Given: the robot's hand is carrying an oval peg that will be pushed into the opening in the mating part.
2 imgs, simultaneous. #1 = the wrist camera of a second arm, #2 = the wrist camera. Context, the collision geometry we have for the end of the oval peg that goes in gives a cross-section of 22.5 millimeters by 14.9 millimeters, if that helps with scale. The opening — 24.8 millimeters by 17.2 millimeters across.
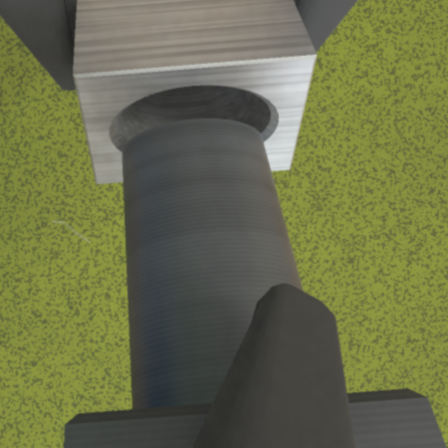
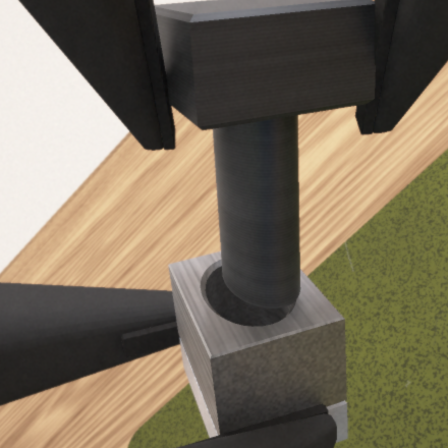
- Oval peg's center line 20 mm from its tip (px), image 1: [210, 269]
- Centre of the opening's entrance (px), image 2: [246, 287]
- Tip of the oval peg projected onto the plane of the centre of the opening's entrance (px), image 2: [260, 284]
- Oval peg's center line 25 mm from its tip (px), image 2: [255, 167]
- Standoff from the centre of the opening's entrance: 1.7 mm
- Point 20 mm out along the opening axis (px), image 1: [212, 244]

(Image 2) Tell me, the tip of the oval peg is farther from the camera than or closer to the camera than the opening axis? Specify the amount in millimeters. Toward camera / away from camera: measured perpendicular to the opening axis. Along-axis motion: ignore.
0.5 mm farther

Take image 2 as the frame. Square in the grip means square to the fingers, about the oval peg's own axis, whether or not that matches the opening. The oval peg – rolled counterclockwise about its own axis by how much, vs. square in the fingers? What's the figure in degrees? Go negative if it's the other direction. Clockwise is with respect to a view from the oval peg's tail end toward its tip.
19
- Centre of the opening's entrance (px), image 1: [193, 128]

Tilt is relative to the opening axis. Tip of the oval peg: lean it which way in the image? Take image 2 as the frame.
Right

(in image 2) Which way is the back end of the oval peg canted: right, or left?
It's canted right.

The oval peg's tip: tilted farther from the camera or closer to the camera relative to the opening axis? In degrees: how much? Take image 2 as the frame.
1 degree closer

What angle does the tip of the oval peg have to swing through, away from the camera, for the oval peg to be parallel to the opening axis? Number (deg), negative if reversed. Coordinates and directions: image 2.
1

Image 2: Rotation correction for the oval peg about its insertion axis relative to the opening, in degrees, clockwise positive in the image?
+2
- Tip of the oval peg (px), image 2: [260, 278]
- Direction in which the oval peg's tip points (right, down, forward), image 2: [0.06, 0.94, 0.33]
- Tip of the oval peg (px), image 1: [191, 148]
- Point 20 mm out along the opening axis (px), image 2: [238, 201]
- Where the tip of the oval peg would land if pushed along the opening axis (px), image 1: [190, 140]
